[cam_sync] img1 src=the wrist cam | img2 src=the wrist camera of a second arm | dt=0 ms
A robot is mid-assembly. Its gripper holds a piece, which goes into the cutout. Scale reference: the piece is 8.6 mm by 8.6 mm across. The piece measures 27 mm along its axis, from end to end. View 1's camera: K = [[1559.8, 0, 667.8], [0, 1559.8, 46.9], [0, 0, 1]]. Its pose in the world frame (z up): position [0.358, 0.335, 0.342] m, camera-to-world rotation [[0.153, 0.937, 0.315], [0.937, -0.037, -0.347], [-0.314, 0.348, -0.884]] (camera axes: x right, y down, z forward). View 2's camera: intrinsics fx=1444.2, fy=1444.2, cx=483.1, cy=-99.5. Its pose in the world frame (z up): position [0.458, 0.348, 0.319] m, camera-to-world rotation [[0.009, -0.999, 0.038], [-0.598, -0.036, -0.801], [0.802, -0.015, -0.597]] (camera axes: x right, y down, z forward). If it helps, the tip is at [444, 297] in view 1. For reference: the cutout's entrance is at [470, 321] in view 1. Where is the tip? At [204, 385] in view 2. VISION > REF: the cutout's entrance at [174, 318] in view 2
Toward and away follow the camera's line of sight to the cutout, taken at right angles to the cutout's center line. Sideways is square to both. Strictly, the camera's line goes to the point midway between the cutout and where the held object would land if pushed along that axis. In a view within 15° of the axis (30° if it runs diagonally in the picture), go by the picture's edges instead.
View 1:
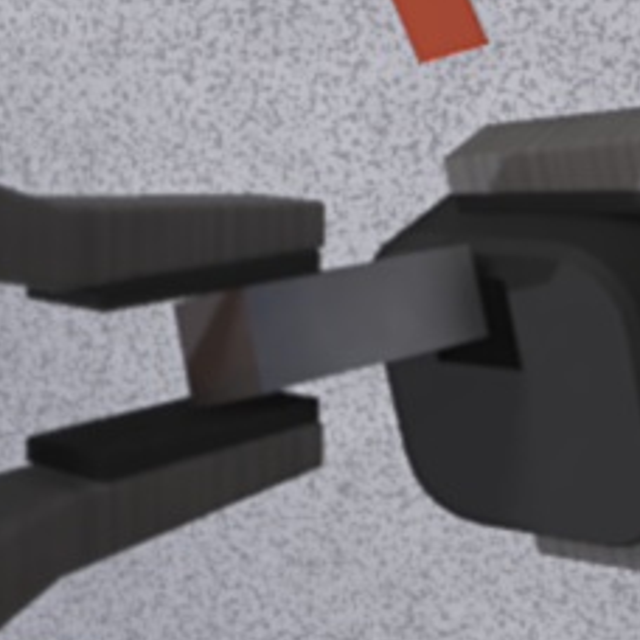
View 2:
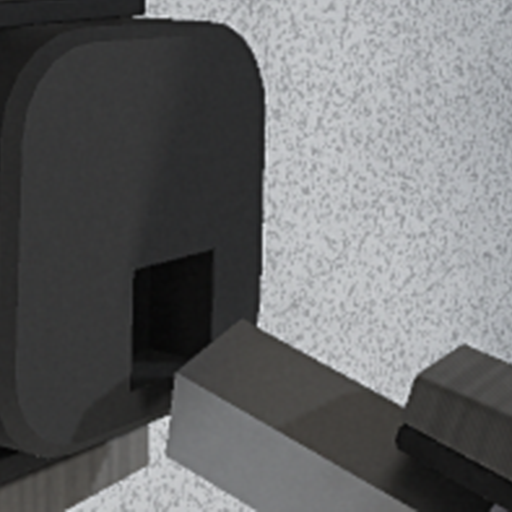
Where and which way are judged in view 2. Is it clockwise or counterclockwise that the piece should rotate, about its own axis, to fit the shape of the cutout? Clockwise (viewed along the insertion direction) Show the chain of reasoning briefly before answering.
Across its tip, its midline runs from [170, 414] to [235, 358]
Matched to the cutout, that would run from [173, 401] to [232, 371]
So it's rolled about 17° counterclockwise
Answer: clockwise
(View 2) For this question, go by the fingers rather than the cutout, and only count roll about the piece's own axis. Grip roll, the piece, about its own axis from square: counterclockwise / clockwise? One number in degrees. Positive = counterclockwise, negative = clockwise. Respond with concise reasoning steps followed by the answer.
Across its tip, its midline runs from [170, 414] to [235, 358]
Square in the fingers, that would run from [173, 401] to [232, 371]
So it's rolled about 16° counterclockwise
Answer: 16
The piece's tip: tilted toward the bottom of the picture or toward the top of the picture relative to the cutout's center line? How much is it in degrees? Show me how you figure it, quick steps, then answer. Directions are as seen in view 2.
Tip at [204, 385]
20 mm back along its center line: [407, 503]
If it were straight, that would be at [405, 430]
The difference has a component of 73.0 px toward the bottom of the picture
At about 13.96 px/mm, that's 73.0 / 13.96 = 5.2 mm
Its rear end leans asin(5.2 / 20) = 15° that way, so its tip points toward the top of the picture
Answer: 15 degrees up
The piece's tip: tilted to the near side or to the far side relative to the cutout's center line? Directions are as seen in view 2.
near side
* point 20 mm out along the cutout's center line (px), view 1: [348, 434]
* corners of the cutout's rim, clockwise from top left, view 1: [418, 272], [504, 279], [522, 370], [438, 361]
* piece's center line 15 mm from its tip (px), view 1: [326, 323]
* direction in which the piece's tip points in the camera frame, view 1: [0.55, -0.01, 0.84]
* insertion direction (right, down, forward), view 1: [0.42, -0.34, 0.84]
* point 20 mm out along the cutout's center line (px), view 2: [367, 355]
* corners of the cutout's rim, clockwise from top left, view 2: [134, 270], [214, 249], [211, 362], [131, 391]
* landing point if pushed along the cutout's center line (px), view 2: [166, 377]
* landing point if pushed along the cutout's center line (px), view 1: [467, 277]
